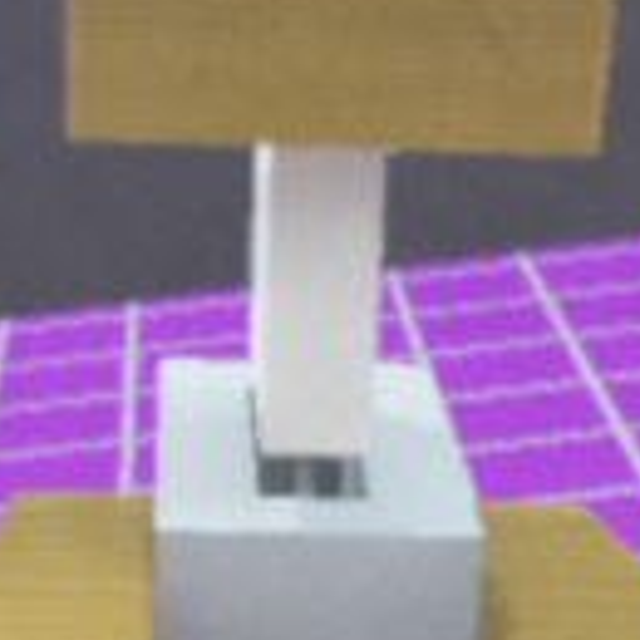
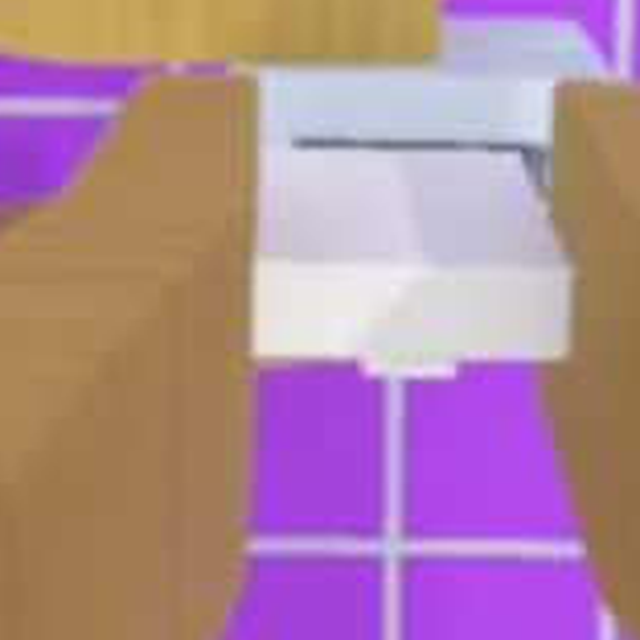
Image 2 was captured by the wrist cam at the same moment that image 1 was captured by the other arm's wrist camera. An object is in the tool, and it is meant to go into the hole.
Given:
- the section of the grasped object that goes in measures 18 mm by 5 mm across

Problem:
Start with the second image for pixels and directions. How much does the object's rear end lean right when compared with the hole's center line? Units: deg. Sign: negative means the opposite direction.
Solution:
0
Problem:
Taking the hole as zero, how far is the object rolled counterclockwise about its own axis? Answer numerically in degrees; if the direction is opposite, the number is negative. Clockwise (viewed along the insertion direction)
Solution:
0
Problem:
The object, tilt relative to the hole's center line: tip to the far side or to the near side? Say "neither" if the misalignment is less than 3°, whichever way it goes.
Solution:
neither
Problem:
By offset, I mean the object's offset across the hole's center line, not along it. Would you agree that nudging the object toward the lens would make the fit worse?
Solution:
Yes
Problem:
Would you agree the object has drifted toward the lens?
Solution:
Yes
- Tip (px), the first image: [306, 401]
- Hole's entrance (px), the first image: [305, 438]
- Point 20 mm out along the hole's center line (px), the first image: [323, 34]
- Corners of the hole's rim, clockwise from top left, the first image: [248, 385], [346, 388], [370, 499], [257, 497]
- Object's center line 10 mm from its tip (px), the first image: [313, 199]
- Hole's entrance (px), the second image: [419, 176]
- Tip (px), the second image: [389, 183]
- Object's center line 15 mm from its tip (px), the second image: [400, 244]
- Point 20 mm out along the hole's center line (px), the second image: [438, 260]
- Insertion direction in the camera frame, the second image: [-0.01, -0.27, 0.96]
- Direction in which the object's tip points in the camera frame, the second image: [-0.01, -0.26, 0.97]
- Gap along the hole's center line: 2.7 mm
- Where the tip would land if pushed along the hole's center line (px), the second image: [388, 173]
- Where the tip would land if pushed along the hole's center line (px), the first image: [304, 452]
